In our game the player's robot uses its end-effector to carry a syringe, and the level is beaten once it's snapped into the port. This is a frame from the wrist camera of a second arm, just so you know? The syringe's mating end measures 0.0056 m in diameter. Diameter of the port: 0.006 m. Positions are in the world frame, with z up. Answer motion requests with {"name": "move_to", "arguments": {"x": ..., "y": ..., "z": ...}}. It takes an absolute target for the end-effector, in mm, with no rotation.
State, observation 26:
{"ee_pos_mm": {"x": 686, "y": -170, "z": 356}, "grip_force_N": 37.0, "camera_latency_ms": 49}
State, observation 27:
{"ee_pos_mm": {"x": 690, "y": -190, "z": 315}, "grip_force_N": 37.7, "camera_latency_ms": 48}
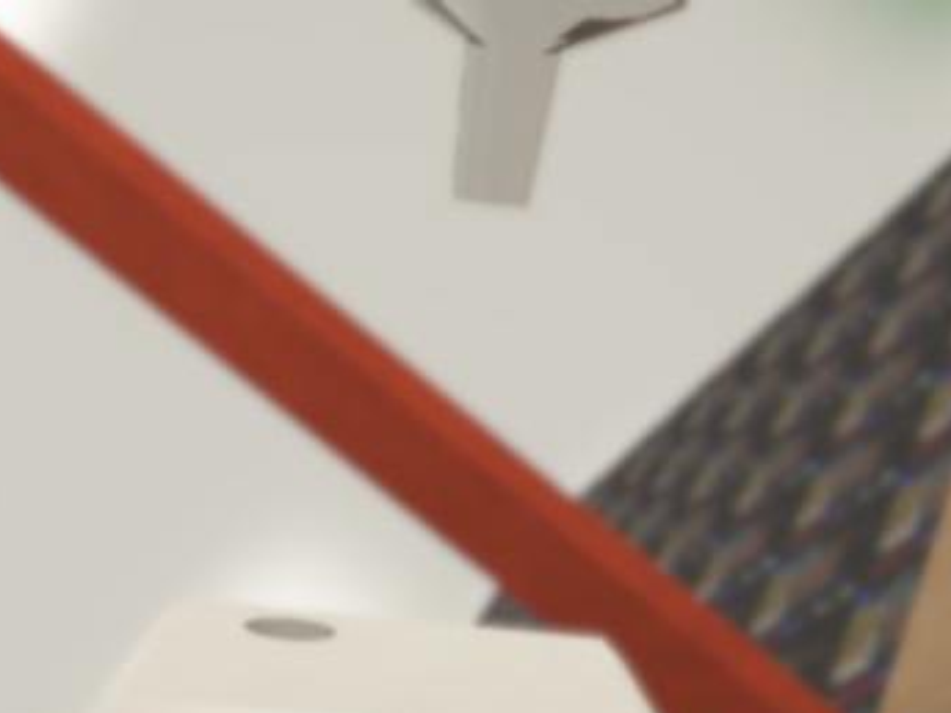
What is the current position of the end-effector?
{"x": 690, "y": -190, "z": 315}
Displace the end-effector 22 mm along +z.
{"name": "move_to", "arguments": {"x": 690, "y": -190, "z": 337}}
